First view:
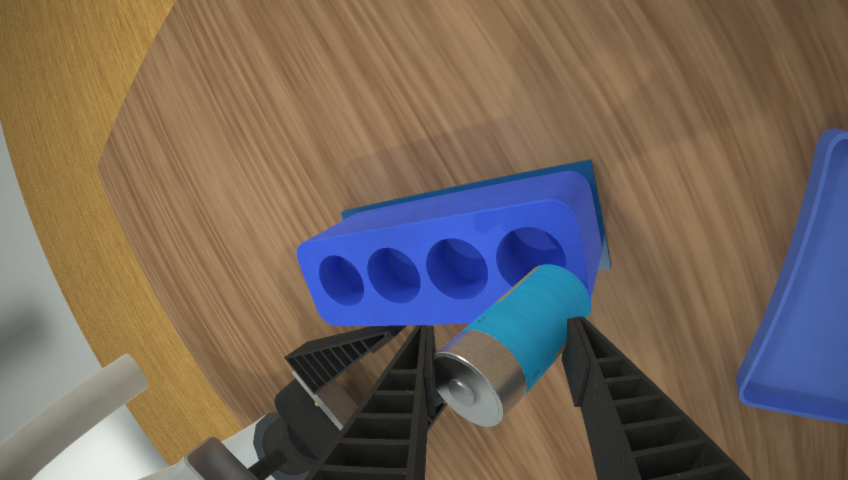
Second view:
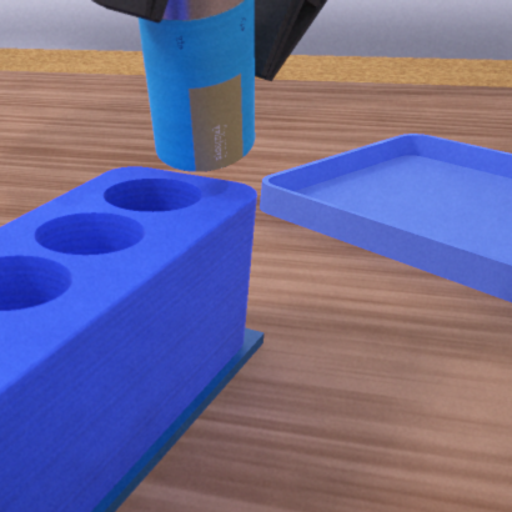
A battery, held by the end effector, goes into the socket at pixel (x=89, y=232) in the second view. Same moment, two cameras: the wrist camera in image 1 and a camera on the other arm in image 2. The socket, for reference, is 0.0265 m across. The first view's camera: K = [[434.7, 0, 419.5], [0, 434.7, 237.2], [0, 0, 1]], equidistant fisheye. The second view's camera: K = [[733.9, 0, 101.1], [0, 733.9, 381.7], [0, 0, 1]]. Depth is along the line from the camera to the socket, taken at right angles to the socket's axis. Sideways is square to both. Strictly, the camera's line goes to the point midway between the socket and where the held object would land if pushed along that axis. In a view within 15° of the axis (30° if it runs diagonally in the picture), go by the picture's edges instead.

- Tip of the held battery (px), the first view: (557, 297)
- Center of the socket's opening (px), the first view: (456, 269)
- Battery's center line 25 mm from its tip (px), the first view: (516, 340)
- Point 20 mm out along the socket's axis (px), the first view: (434, 293)
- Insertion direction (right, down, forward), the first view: [0.45, -0.35, 0.82]
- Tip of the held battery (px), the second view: (204, 142)
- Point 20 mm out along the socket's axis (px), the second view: (86, 147)
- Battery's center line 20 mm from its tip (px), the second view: (199, 70)
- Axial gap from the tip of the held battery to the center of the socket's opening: 12 mm
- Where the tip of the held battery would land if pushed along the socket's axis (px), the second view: (202, 187)
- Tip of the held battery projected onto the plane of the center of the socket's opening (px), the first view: (564, 281)

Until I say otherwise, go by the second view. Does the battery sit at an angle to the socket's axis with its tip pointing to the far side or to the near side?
Far side

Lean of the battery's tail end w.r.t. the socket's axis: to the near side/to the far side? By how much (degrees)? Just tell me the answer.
19 deg to the near side

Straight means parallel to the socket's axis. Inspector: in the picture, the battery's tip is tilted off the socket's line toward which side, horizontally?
Right

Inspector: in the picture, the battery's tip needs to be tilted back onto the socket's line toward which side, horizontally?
Left

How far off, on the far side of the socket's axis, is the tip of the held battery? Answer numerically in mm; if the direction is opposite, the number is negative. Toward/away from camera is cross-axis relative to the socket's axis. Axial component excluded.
31

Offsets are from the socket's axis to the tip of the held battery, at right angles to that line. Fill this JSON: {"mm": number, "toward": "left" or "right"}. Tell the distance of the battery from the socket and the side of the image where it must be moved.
{"mm": 28, "toward": "left"}

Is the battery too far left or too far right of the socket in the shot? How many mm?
Right, 28 mm

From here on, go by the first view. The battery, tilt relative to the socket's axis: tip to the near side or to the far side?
Near side
